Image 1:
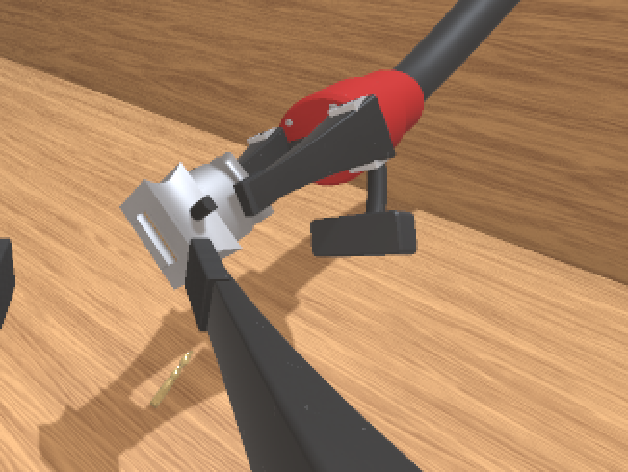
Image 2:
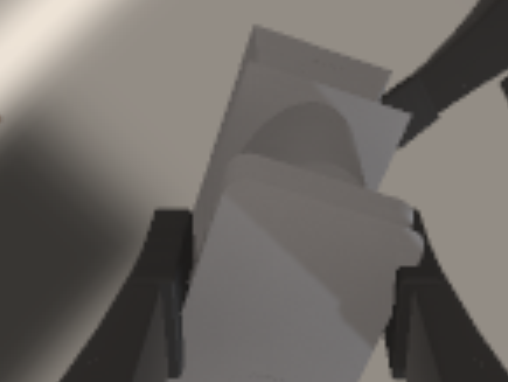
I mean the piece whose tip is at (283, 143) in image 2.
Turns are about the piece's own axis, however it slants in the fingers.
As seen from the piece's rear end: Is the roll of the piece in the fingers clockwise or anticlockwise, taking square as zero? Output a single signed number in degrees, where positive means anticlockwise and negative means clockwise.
-19
